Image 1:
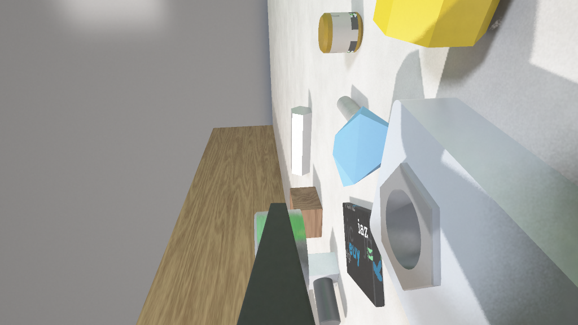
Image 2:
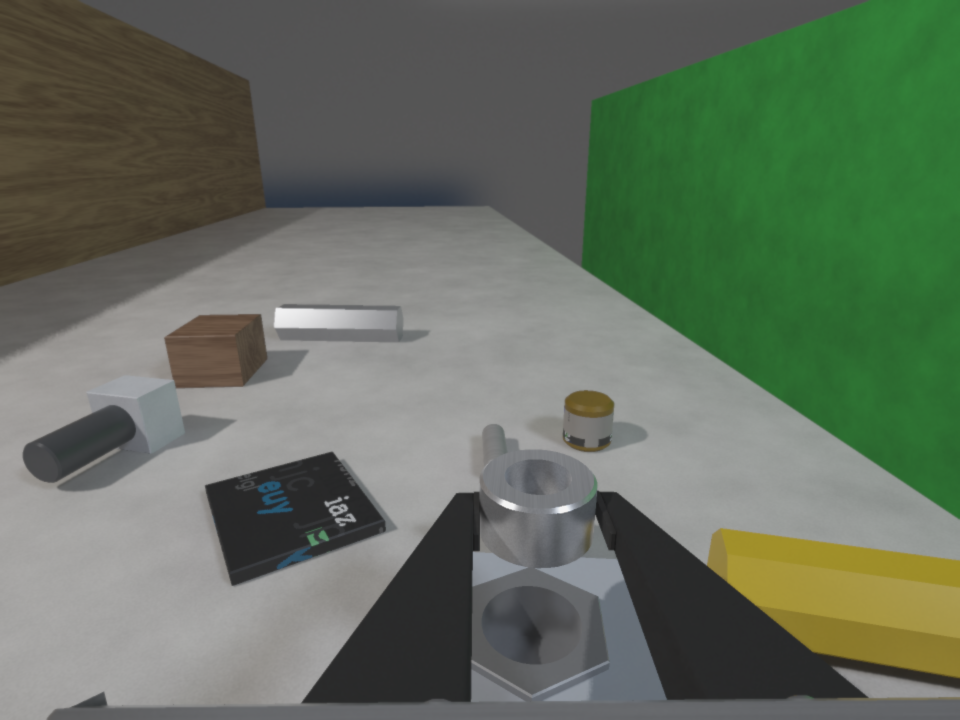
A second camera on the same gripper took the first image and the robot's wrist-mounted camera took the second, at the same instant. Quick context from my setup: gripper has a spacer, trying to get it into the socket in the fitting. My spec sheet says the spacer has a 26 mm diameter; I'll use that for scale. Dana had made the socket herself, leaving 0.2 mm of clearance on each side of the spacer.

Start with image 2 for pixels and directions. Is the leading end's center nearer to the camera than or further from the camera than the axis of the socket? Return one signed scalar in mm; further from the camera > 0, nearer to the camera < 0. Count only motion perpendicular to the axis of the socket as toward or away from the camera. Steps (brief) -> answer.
Image 2: leading end at [535, 529], socket at [531, 621]
Image 1: leading end at [302, 251], socket at [401, 228]
Let g be the gap along the axis, d the offset away from image 2's camera, and s the offset to the right in image 2
s ≈ 0.2 mm
In image 2 it looks 19.4 mm out along the axis: 0.71 g + 0.71 d = 19.4
In image 1 it looks 4.8 mm across the axis (down is positive): -0.77 d - 0.64 s = 4.8
Solving: g = 33.7 mm, d = -6.4 mm
Final answer: -6.4
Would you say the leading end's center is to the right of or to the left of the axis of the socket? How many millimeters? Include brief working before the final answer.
Leading end at [535, 529], socket at [531, 621]
Gap along the axis ≈ 33.8 mm
Pushed straight in, it lands at [531, 641]
Its miss has a component of 0.8 px to the right
Scale that way ≈ 3.92 px/mm
Offset = 0.8 / 3.92 = 0.2 mm
Final answer: Right, 0.2 mm
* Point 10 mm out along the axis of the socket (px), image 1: [371, 230]
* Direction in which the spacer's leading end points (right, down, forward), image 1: [1.00, -0.06, 0.07]
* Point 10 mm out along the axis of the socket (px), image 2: [532, 591]
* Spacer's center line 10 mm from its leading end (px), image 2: [537, 492]
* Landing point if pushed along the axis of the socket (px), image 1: [409, 243]
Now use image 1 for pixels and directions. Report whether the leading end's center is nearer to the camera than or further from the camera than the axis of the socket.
Nearer
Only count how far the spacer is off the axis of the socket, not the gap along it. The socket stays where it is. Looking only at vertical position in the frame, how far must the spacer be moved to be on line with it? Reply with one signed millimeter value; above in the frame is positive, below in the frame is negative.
+4.9 mm
